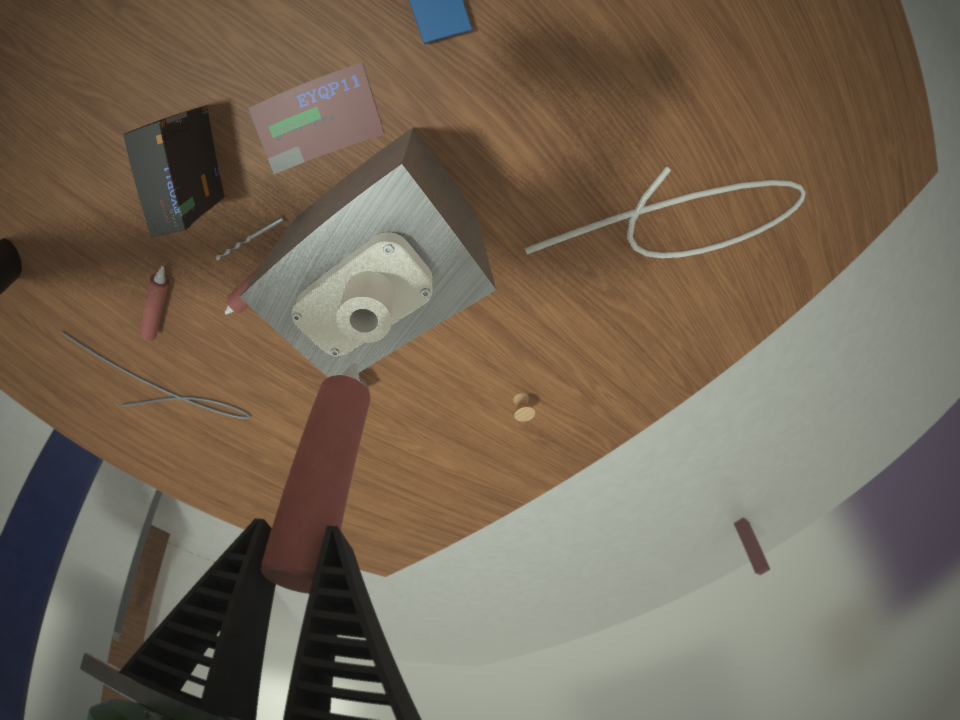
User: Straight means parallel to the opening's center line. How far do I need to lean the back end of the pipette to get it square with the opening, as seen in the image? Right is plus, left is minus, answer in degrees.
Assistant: 5.3°
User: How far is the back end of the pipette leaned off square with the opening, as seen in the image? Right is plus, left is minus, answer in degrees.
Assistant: -5.3°
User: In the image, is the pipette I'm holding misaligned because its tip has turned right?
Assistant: Yes
